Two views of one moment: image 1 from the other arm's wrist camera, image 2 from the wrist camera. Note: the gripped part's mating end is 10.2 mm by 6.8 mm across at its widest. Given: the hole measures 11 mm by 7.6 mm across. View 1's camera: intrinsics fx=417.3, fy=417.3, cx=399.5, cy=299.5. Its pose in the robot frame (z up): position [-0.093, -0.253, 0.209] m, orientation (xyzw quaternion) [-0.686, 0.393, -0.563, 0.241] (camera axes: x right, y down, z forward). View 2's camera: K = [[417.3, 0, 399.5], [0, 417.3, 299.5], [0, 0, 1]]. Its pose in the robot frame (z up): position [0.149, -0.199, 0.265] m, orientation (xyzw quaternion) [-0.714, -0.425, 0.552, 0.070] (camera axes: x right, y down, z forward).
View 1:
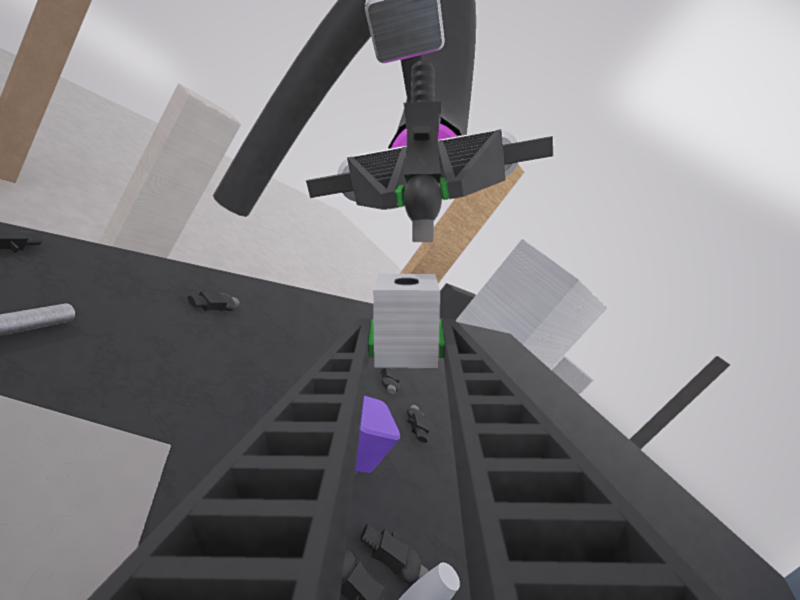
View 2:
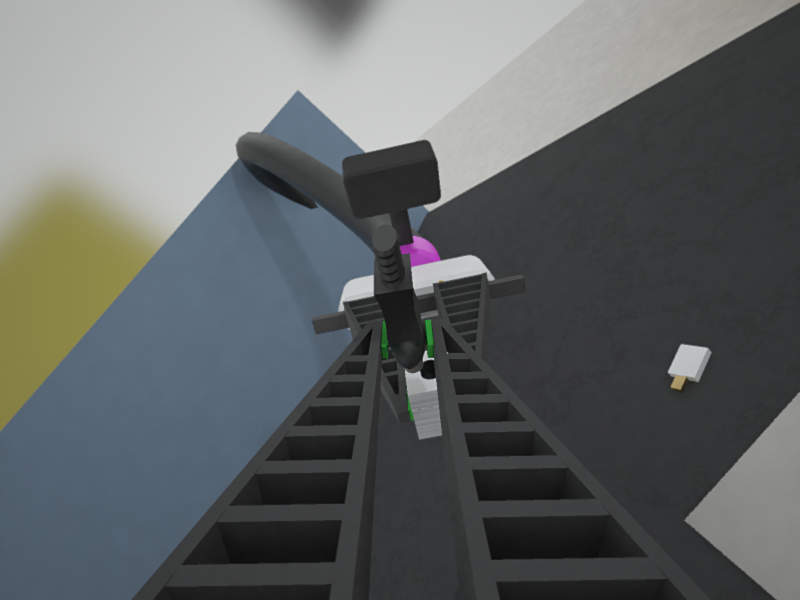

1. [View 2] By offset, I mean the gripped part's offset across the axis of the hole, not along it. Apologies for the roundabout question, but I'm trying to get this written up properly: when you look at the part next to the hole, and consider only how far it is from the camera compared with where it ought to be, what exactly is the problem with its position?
It's too close to the camera
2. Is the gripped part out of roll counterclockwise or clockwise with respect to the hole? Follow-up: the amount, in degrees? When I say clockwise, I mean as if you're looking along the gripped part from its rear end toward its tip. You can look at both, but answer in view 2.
4° clockwise
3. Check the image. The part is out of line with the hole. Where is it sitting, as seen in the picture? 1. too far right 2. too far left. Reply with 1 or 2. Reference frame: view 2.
2
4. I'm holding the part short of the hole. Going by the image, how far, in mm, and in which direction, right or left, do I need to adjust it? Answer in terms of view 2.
5.3 mm, right
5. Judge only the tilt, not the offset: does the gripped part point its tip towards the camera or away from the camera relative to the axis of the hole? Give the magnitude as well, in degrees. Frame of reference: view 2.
9° away
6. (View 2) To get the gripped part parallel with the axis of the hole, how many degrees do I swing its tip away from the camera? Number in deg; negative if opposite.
-9
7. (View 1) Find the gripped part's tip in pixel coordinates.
(422, 242)
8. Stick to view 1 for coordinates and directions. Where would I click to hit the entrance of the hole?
(406, 281)
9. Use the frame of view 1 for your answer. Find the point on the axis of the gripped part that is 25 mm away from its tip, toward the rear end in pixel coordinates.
(422, 160)
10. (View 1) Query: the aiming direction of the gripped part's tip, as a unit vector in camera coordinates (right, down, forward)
[0.01, 0.99, 0.11]
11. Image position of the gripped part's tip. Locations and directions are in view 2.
(413, 362)
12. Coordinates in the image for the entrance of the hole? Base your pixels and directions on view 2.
(430, 369)
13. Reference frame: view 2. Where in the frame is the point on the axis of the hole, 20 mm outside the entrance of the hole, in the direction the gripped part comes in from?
(421, 326)
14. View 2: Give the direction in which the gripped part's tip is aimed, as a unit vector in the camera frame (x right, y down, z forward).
[0.17, 0.74, 0.65]
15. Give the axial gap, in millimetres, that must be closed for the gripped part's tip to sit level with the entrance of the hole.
11.1 mm
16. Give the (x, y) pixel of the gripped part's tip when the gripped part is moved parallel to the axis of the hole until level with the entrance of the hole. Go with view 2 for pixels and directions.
(418, 385)
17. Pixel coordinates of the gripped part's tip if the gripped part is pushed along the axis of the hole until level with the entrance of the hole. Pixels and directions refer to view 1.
(422, 276)
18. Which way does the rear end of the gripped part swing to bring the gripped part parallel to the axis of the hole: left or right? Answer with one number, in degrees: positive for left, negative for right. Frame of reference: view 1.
-1
